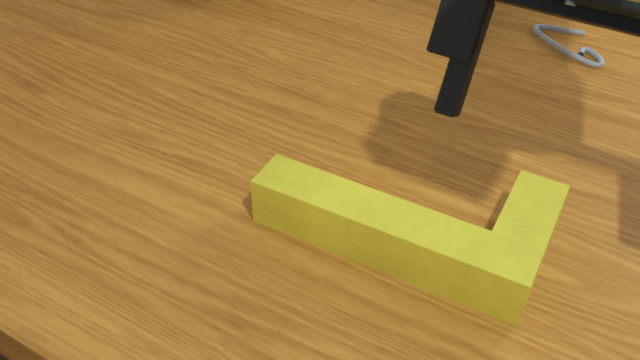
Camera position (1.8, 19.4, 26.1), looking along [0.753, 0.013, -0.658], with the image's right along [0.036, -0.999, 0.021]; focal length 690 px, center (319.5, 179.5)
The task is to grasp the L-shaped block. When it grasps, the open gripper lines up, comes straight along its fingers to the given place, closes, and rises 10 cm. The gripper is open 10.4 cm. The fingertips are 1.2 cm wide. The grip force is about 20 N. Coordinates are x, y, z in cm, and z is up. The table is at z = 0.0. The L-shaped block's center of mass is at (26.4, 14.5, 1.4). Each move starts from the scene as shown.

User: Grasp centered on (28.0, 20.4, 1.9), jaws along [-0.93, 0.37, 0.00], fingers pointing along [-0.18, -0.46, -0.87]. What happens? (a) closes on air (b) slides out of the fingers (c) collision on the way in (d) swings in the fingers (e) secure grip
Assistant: e

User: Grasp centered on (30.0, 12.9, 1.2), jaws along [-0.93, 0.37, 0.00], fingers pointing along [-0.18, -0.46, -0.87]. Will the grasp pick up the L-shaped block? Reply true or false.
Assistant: false
